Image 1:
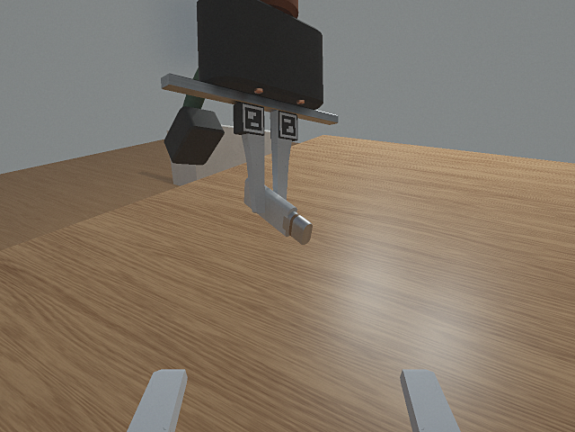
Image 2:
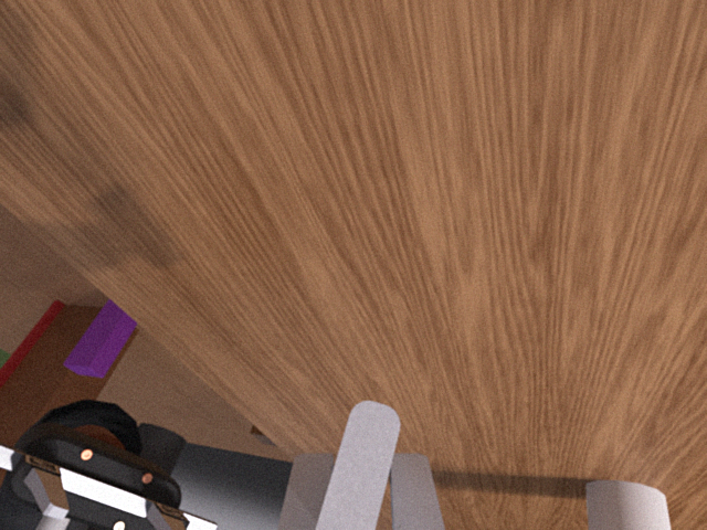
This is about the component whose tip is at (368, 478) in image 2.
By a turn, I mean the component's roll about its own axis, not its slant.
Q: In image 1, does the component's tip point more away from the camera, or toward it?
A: Toward

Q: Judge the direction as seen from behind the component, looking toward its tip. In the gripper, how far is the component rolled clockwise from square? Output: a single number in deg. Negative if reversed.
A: 17
